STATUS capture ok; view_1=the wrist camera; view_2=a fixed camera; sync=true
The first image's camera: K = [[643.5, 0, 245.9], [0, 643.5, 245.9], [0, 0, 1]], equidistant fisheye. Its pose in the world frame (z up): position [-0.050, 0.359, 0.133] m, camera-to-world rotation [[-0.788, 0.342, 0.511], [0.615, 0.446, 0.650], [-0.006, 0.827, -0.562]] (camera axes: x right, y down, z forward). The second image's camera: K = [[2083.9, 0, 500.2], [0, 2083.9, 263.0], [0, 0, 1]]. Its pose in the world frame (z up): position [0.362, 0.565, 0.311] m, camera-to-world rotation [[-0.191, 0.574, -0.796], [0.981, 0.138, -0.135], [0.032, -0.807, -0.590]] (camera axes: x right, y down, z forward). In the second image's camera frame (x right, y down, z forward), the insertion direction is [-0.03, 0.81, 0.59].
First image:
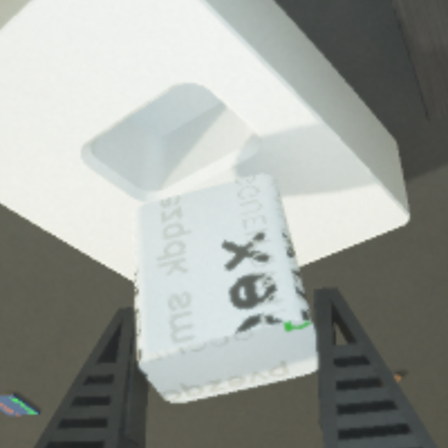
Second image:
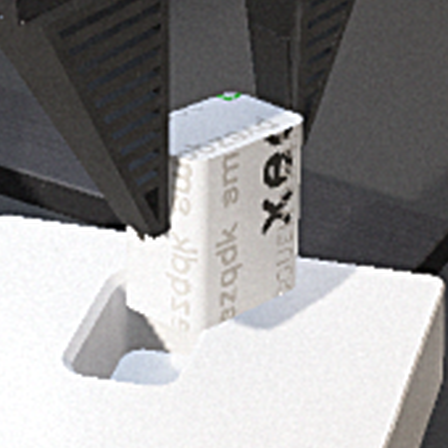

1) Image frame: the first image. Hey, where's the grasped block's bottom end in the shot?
(211, 221)
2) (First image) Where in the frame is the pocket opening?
(168, 148)
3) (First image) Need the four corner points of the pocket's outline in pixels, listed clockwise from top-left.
(80, 154), (192, 81), (262, 143), (149, 203)
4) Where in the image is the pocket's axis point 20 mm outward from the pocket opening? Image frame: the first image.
(161, 219)
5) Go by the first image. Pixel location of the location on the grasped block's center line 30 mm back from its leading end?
(228, 331)
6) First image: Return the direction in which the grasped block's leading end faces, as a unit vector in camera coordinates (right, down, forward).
[-0.14, -0.76, 0.64]
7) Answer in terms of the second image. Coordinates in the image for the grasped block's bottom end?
(212, 292)
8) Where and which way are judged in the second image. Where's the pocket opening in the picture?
(144, 324)
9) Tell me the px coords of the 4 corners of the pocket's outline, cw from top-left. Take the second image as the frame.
(120, 270), (221, 284), (170, 383), (64, 367)
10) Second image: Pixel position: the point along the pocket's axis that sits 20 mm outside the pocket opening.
(138, 249)
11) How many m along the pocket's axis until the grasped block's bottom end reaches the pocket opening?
0.011 m
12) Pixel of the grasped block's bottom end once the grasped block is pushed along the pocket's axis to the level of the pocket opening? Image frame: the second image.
(215, 334)
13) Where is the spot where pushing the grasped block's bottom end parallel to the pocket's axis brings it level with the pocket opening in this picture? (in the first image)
(213, 183)
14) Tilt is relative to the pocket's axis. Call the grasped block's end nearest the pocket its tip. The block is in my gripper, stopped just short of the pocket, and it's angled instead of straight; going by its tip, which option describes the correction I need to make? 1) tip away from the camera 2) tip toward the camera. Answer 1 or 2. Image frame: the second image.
1
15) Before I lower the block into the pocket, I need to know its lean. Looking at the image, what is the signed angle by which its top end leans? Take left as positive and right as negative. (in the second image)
-4°
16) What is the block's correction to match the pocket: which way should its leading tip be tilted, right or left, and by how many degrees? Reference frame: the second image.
Right, 4 degrees
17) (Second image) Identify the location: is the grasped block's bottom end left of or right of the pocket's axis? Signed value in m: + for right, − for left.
0.015
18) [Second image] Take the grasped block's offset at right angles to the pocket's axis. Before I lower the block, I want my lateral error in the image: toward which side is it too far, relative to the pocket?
The right.
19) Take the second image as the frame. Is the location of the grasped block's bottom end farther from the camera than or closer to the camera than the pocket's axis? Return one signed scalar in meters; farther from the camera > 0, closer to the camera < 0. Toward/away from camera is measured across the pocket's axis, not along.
-0.005
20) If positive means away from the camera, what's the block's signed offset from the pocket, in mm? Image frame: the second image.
-5 mm
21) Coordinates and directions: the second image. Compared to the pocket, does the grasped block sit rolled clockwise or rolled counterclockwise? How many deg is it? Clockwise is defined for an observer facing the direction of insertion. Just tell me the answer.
clockwise, 26 degrees
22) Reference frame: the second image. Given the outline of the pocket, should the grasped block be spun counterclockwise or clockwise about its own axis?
counterclockwise
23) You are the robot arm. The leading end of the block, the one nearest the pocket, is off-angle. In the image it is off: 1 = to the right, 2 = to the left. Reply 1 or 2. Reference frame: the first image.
2
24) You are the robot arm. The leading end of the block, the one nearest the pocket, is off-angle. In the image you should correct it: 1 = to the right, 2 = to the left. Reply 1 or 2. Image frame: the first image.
1
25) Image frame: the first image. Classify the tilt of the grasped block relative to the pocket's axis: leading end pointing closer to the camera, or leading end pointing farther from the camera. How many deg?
farther, 7 degrees
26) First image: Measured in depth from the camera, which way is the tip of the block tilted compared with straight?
Away from the camera
